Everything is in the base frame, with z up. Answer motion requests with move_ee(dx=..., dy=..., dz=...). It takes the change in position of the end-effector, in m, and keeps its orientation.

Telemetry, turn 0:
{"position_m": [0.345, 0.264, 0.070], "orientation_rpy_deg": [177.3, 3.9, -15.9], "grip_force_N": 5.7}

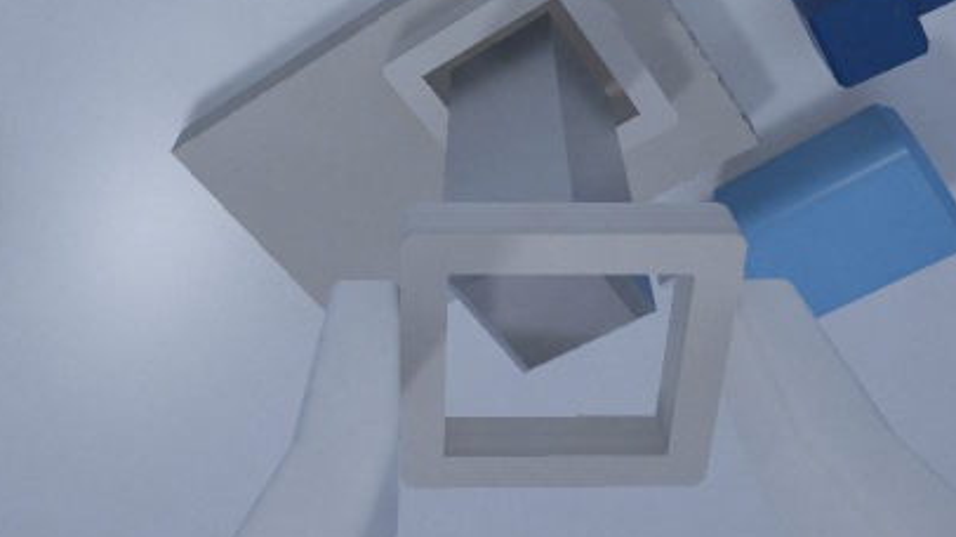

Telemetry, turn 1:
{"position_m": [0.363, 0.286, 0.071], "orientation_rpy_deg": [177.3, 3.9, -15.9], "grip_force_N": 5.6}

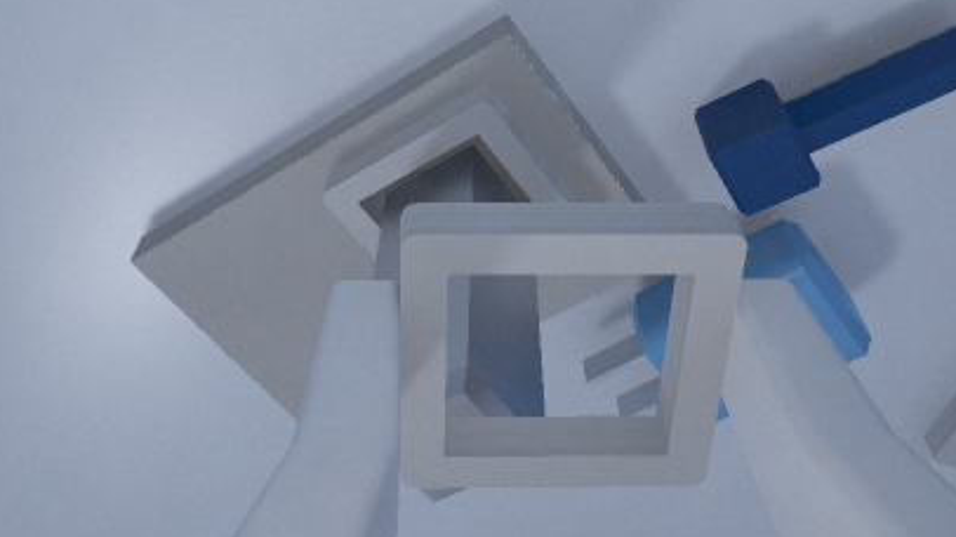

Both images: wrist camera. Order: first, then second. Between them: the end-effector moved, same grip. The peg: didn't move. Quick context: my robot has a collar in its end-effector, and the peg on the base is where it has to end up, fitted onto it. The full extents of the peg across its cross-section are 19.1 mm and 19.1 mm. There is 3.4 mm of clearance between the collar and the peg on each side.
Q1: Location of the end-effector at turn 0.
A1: [0.345, 0.264, 0.070]

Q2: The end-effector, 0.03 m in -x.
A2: move_ee(dx=-0.030, dy=0.000, dz=0.000)
